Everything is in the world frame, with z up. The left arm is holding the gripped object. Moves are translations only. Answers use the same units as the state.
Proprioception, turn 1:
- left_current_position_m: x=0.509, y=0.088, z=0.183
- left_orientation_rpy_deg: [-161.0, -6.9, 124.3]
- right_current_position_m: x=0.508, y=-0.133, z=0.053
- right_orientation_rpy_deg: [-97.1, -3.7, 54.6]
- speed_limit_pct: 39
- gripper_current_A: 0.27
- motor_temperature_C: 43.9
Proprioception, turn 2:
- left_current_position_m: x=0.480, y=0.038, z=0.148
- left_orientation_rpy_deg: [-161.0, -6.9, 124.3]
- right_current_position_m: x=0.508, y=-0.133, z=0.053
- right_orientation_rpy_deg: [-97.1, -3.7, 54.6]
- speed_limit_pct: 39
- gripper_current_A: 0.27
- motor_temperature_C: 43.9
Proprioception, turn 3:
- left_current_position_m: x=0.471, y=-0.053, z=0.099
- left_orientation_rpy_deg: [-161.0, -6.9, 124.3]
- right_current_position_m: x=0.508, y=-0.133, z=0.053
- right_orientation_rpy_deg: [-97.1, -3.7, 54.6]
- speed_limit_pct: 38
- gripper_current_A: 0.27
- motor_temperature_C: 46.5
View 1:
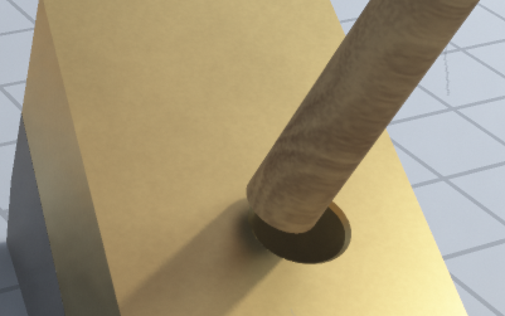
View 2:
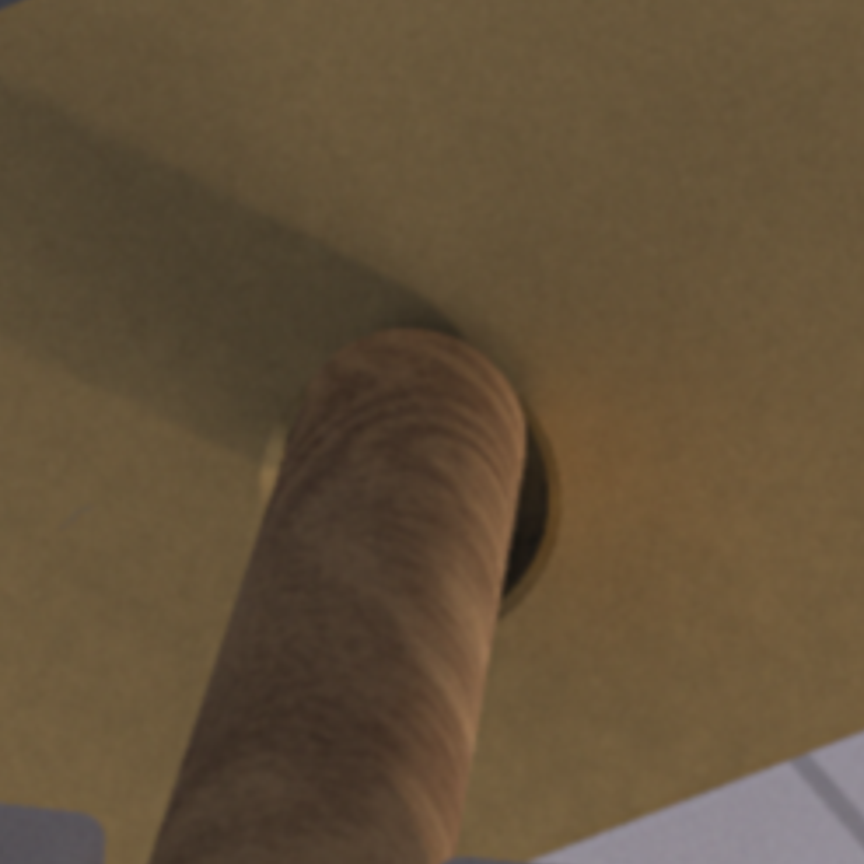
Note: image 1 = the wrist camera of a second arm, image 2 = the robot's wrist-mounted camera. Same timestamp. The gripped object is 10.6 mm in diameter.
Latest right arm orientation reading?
[-97.1, -3.7, 54.6]
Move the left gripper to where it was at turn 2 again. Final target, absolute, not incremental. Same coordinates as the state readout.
x=0.480, y=0.038, z=0.148
